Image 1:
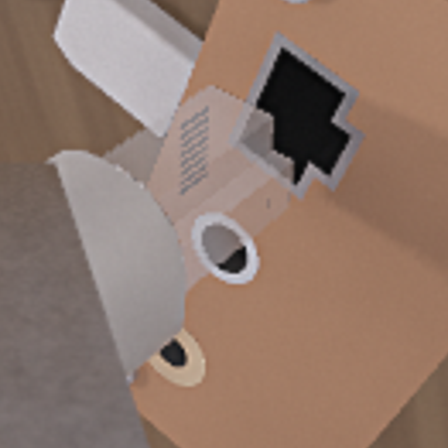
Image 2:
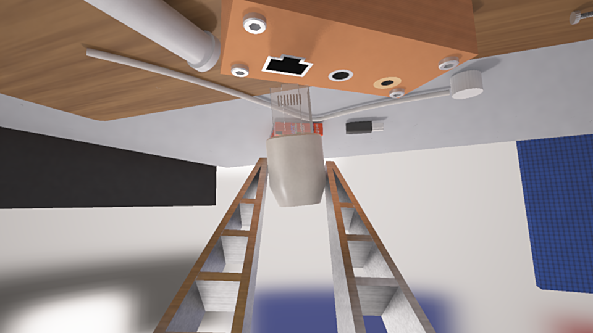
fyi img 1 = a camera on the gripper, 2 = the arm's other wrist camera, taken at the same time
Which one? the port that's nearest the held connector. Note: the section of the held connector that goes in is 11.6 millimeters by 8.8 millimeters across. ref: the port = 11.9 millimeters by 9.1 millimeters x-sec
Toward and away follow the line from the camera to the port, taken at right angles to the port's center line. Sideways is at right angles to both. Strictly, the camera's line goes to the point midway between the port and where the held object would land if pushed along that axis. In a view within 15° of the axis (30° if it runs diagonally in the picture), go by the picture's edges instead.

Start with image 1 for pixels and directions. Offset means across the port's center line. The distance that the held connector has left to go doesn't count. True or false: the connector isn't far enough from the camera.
False

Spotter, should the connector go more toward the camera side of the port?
Yes

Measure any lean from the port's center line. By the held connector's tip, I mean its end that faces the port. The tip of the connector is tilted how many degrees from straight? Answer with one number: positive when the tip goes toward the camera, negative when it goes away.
+6°

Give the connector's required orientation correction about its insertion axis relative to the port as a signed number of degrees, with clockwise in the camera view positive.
17°

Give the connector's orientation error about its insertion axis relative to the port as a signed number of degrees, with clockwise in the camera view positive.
-17°
